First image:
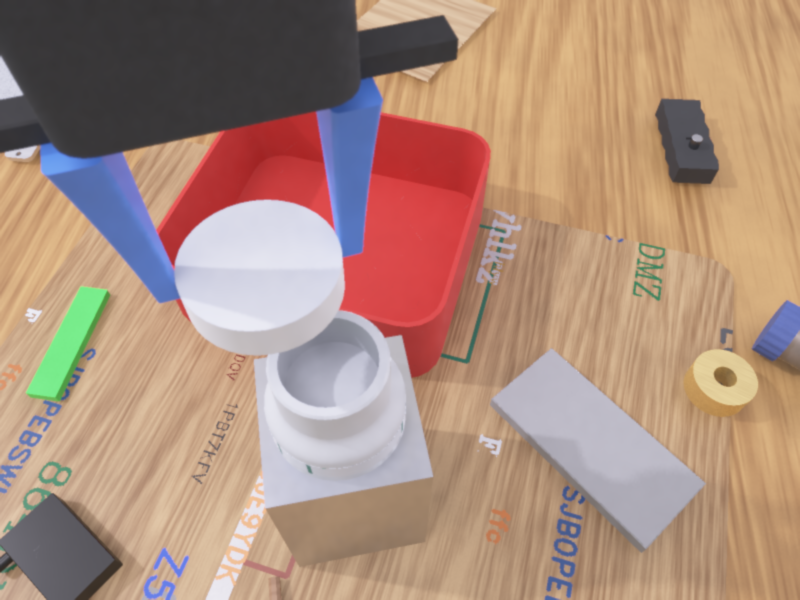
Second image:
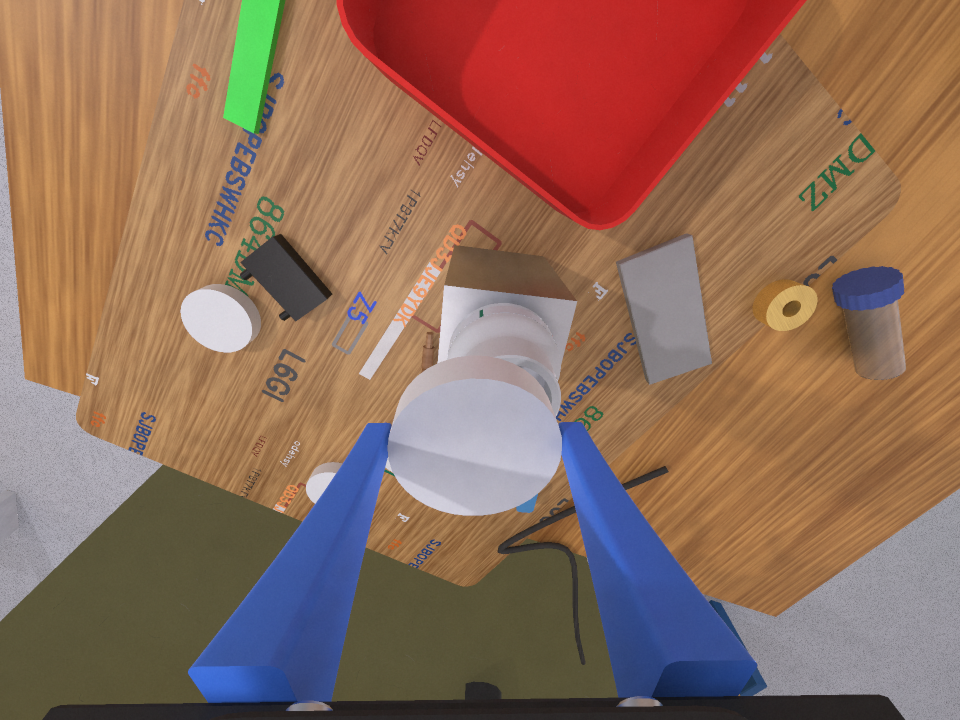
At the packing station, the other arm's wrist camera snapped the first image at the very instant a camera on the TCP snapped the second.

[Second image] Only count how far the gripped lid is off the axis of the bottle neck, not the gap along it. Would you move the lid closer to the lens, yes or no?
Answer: No
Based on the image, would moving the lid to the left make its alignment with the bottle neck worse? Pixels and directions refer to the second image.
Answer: Yes
